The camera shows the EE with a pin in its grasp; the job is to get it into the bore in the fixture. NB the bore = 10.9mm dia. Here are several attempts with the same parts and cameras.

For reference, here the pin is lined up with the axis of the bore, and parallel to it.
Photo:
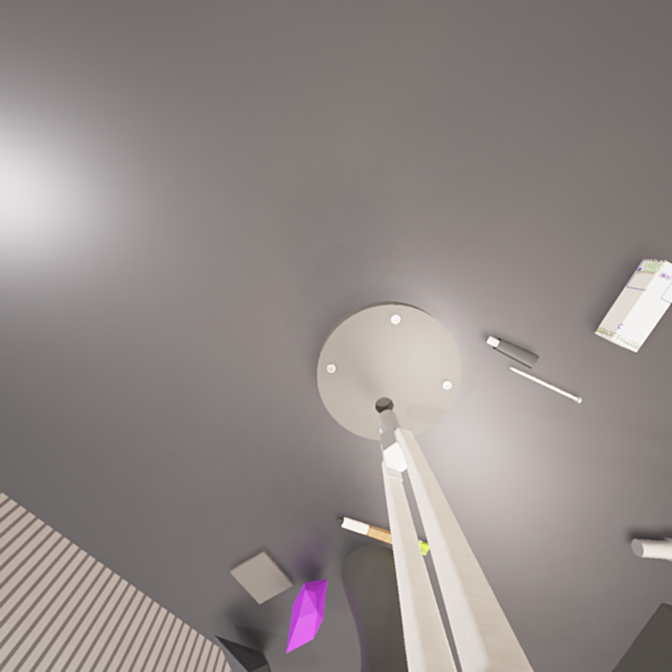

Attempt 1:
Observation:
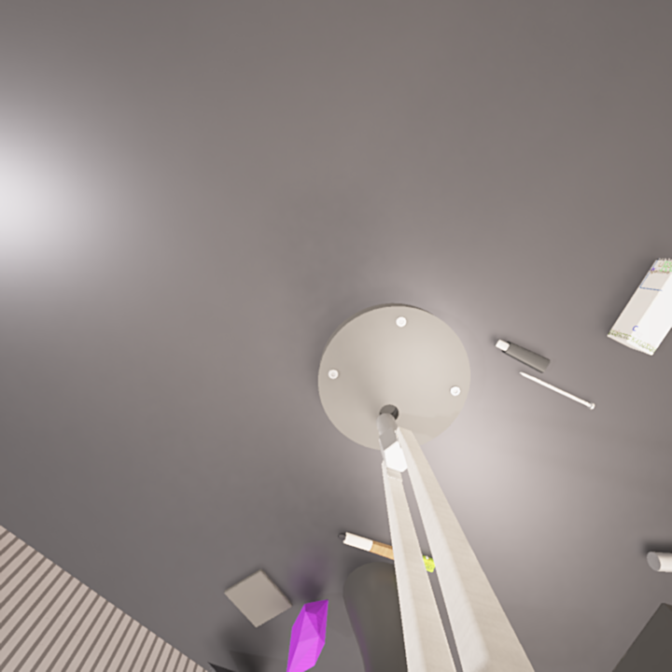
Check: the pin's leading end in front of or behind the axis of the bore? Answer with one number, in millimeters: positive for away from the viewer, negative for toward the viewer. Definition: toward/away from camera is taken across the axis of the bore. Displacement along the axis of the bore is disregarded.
2.2
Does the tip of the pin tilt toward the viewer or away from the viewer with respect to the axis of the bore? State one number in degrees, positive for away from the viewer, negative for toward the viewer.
2
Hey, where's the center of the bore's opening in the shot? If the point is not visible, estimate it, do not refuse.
(389, 413)
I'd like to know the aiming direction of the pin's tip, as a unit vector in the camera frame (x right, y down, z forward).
[-0.04, -0.19, 0.98]

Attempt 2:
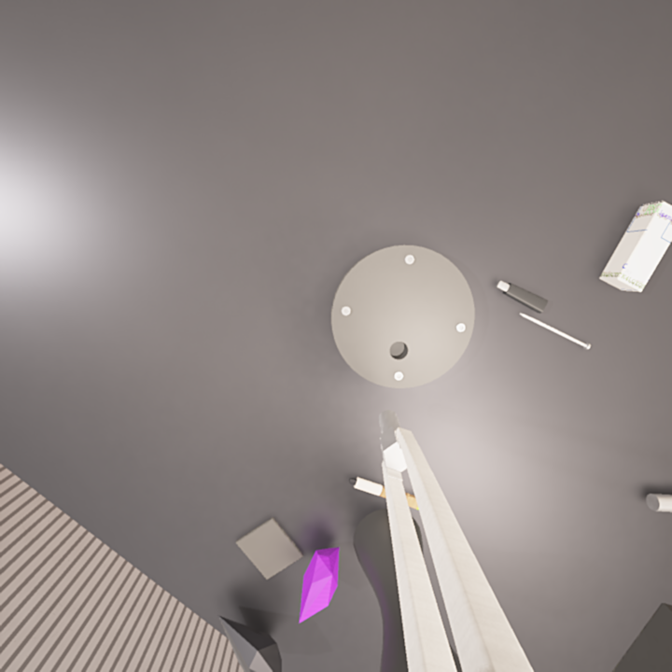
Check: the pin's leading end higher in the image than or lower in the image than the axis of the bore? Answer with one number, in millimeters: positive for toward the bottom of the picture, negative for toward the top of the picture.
33.1
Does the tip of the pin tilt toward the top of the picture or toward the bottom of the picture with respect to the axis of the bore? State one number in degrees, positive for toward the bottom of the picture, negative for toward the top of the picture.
-5
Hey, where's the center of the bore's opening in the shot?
(398, 350)
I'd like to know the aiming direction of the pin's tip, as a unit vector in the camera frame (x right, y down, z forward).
[0.00, -0.25, 0.97]

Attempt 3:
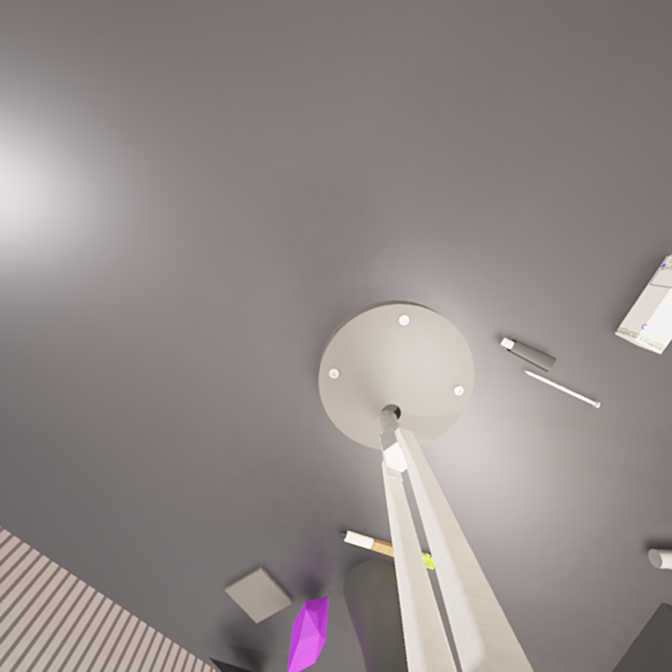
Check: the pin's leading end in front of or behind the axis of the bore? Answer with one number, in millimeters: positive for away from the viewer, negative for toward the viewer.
2.4
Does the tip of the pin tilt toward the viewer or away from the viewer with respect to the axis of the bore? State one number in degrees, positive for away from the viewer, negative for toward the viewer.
1
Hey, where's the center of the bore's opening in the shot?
(391, 413)
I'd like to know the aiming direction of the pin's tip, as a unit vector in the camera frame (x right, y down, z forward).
[-0.02, -0.25, 0.97]

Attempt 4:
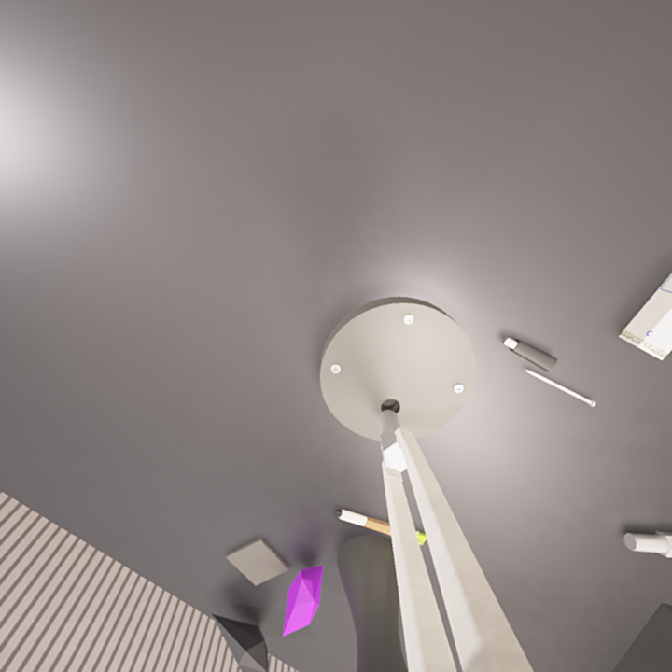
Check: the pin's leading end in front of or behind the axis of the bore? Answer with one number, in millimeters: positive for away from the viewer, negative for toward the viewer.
3.6
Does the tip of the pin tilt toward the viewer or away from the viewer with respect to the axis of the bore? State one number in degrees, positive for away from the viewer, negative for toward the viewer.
7
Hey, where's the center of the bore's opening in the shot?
(390, 407)
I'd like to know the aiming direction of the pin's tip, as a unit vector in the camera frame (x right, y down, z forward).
[0.00, -0.25, 0.97]
